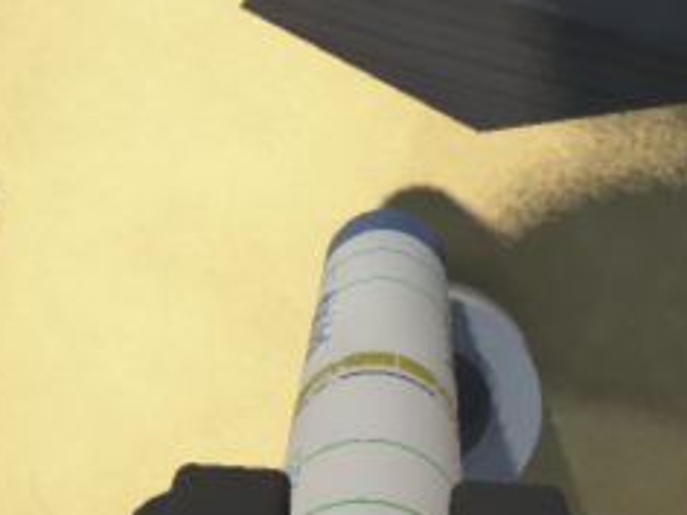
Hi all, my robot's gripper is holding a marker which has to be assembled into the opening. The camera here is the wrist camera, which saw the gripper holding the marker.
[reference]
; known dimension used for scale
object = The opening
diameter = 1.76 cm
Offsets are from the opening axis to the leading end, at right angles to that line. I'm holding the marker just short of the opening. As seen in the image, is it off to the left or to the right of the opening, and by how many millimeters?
To the left, 6.0 mm

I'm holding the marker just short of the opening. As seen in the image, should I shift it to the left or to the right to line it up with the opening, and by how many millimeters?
To the right, 6.0 mm

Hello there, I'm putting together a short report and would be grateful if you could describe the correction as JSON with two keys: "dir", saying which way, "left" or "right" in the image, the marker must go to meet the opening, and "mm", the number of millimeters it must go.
{"dir": "right", "mm": 6.0}

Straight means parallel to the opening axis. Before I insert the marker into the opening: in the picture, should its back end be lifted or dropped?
Lifted

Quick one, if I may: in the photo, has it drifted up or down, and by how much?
Up, 20.6 mm
